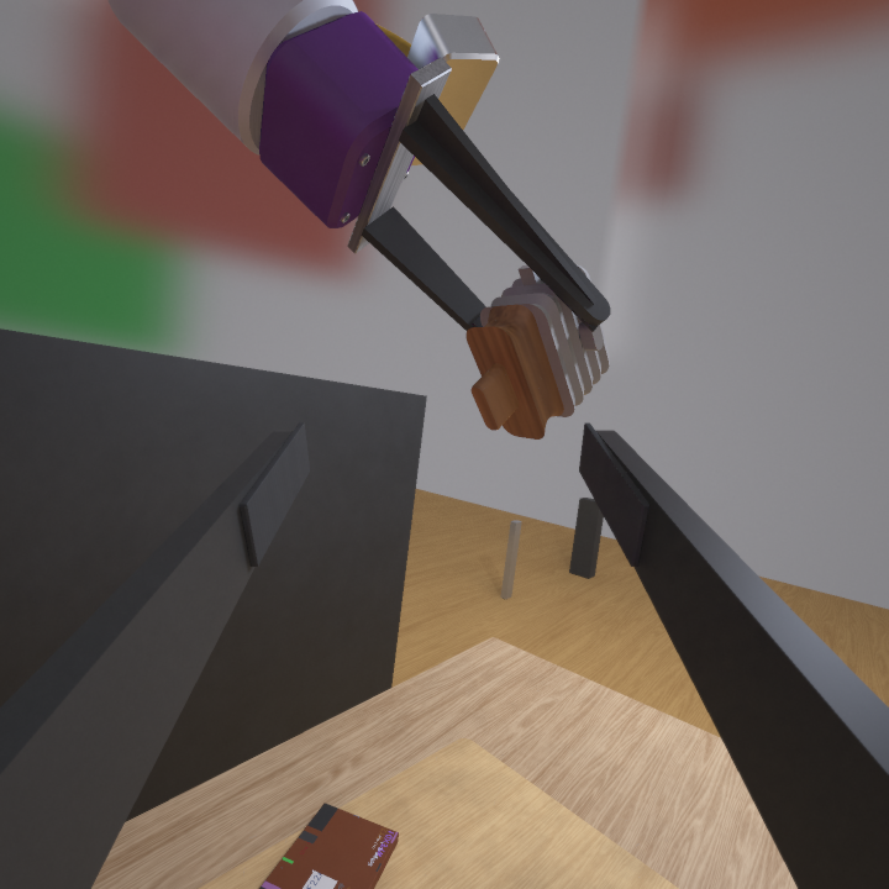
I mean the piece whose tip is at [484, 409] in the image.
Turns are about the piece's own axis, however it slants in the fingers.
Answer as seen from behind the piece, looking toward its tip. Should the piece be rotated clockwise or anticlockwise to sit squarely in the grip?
Clockwise
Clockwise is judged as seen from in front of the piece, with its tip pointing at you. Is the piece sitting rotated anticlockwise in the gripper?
No
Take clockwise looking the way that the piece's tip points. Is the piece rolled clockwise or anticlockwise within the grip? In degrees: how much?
Anticlockwise, 31 degrees
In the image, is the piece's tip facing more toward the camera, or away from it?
Toward
